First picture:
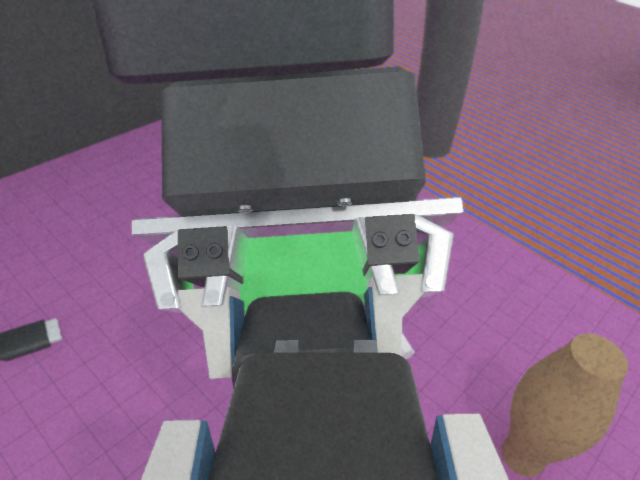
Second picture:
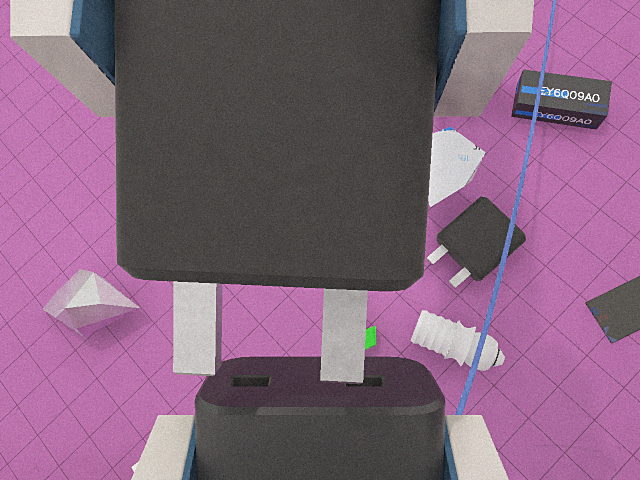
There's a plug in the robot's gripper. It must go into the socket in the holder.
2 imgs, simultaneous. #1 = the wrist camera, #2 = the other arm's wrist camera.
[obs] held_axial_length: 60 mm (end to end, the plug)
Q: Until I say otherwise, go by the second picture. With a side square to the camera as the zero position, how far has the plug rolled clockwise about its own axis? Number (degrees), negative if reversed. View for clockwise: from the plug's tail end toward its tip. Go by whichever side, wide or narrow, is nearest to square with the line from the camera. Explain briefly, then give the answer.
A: Across its tip, its midline runs from [177, 370] to [362, 380]
Square to the camera, that would run from [174, 375] to [361, 375]
So it's rolled about 8° clockwise
Answer: 8

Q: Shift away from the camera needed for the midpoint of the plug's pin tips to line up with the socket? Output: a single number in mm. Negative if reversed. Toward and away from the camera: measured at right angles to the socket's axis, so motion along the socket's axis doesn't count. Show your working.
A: The second picture: tip at [269, 375], socket at [307, 380]
The first picture: tip at [326, 345], socket at [312, 385]
Let g be the gap along the axis, d the offset away from the second picture's camera, and s the offset to the right in the second picture
s ≈ -6.4 mm
In the second picture it looks 0.8 mm out along the axis: 0.93 g + 0.38 d + 0.01 s = 0.8
In the first picture it looks -11.1 mm out along the axis: 0.59 g + 0.8 d + 0.1 s = -11.1
Solving: g = 9.0 mm, d = -19.7 mm
Answer: 19.7

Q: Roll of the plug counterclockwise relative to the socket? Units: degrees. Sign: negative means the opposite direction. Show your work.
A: Across its tip, its midline runs from [177, 370] to [362, 380]
Matched to the socket, that would run from [176, 372] to [362, 378]
So it's rolled about 3° clockwise
Answer: -3

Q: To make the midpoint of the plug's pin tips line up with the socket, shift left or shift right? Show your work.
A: Tip at [269, 375], socket at [307, 380]
Gap along the axis ≈ 8.9 mm
Pushed straight in, it lands at [269, 431]
Its miss has a component of 37.1 px left
Scale that way ≈ 5.78 px/mm
Offset = 37.1 / 5.78 = 6.4 mm
Answer: Right

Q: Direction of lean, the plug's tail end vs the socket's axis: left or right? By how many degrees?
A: Right, 2°

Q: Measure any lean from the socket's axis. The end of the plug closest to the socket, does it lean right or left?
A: It leans left.

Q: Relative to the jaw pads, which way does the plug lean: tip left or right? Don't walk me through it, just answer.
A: Left

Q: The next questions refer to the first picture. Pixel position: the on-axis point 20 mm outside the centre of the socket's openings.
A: [312, 429]

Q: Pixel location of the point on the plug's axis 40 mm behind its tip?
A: [324, 446]

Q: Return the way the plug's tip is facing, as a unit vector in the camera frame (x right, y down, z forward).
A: [0.02, -0.35, 0.94]

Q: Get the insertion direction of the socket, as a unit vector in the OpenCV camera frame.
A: [-0.02, -0.35, 0.94]

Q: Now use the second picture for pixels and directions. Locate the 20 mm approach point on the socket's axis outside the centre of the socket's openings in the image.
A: [306, 278]

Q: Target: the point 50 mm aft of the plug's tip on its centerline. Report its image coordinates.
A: [278, 33]

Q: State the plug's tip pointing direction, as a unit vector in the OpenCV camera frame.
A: [-0.04, 0.99, 0.12]

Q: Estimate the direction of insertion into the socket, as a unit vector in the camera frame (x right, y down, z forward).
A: [0.00, 0.99, 0.12]

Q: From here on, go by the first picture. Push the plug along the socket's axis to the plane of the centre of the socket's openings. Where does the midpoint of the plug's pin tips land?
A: [325, 329]
